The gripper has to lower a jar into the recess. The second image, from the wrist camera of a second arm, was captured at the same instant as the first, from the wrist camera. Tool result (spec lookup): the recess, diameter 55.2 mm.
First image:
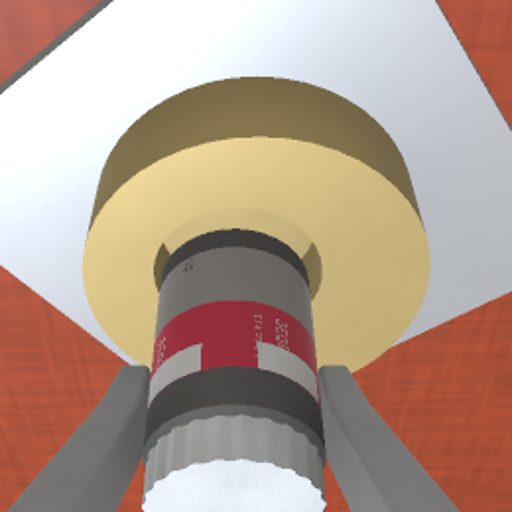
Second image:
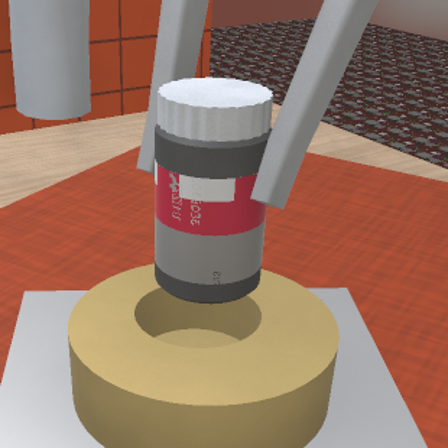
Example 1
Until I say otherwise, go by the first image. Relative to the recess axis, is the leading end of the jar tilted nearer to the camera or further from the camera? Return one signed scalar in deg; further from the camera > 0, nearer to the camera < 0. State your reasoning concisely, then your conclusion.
If it were straight, the jar would be seen about 43° from end-on
It's seen about 43° from end-on
Its rear end leans 43 - 43 = 0°
=> 0
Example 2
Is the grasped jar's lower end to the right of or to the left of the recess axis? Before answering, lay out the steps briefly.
Leading end at (234, 282), recess at (237, 276)
Gap along the axis ≈ 12.2 mm
Pushed straight in, it lands at (234, 256)
Its miss has a component of 3.3 px to the left
Scale that way ≈ 3.09 px/mm
Offset = 3.3 / 3.09 = 1.1 mm
=> left
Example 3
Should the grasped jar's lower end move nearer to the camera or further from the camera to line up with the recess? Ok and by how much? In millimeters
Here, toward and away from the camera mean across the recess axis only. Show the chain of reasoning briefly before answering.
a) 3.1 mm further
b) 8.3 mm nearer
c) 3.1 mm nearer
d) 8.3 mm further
The first image: leading end at (234, 282), recess at (237, 276)
The second image: leading end at (207, 279), recess at (198, 312)
Let g be the gap along the axis, d the offset away from the first image's camera, and s the offset to the right in the first image
s ≈ -1.1 mm
In the first image it looks 2.0 mm out along the axis: 0.67 g + 0.74 d = 2.0
In the second image it looks 14.4 mm out along the axis: 0.86 g - 0.44 d - 0.27 s = 14.4
Solving: g = 12.2 mm, d = -8.3 mm
=> d
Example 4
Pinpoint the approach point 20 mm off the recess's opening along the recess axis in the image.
(238, 319)
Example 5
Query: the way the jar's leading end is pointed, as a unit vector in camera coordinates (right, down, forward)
[0.00, -0.71, 0.71]
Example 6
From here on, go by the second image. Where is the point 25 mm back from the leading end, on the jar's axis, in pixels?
(209, 226)
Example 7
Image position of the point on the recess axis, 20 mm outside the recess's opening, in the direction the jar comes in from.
(199, 271)
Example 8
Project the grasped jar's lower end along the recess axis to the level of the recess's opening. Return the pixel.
(206, 303)
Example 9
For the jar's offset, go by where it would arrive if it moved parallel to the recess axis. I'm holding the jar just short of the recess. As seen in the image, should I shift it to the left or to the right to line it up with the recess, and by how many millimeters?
To the left, 3.4 mm
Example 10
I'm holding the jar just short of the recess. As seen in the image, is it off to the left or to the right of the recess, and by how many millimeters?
To the right, 3.4 mm
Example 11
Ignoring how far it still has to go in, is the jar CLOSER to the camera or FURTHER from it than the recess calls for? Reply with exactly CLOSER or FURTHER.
FURTHER
